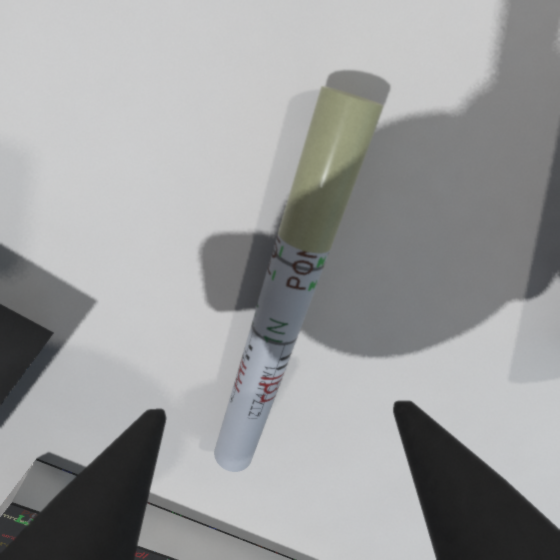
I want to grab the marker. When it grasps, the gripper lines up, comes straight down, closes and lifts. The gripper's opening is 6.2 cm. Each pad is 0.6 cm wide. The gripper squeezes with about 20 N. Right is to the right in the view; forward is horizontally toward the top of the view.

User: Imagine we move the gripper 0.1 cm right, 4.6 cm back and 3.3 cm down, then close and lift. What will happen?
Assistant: It's held firmly, and lifts cleanly.

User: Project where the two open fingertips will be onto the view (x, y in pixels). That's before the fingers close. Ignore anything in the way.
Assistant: [204, 428] and [358, 423]

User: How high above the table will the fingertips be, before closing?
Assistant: 0.6 cm

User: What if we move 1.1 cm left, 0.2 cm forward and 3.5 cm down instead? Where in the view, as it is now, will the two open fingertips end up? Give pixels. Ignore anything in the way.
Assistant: [156, 331] and [336, 325]

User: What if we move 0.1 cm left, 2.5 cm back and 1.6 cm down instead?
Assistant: [183, 428] and [367, 422]

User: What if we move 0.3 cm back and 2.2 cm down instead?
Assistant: [182, 366] and [373, 360]
